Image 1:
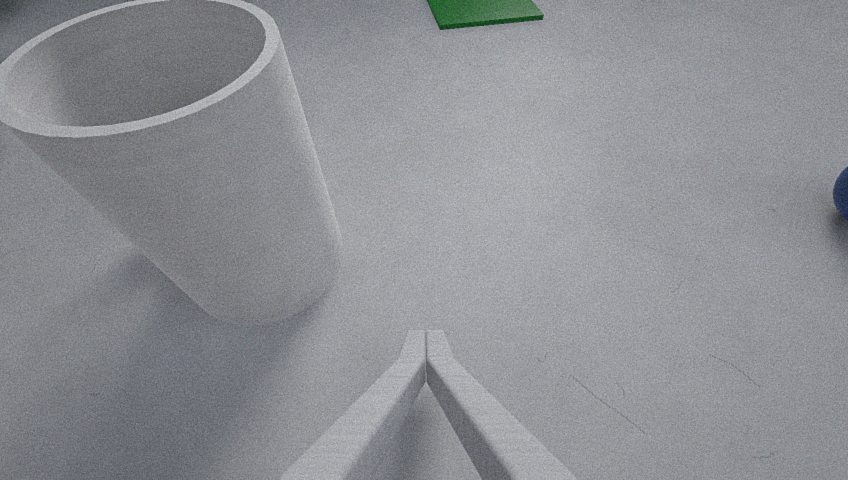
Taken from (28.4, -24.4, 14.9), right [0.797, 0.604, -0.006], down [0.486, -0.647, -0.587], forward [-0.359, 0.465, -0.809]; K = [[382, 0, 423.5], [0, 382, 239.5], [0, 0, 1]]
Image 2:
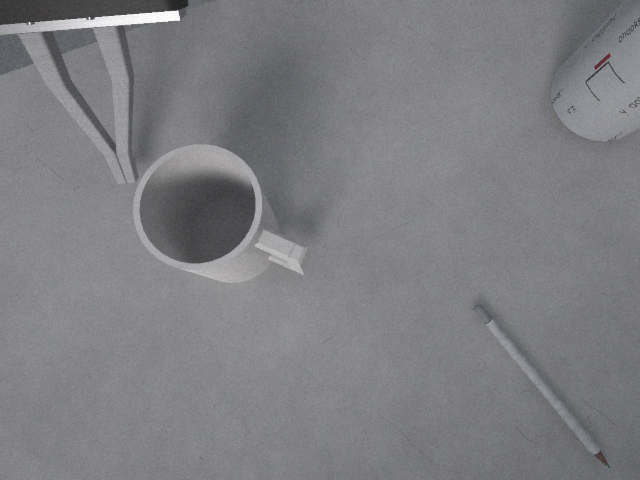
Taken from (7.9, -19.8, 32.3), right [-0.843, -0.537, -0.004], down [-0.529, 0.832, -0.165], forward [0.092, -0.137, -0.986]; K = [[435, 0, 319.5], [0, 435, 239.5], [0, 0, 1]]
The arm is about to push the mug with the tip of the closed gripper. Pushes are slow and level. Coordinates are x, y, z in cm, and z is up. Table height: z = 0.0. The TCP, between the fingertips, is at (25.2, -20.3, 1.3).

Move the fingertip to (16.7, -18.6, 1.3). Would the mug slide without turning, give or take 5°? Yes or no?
No
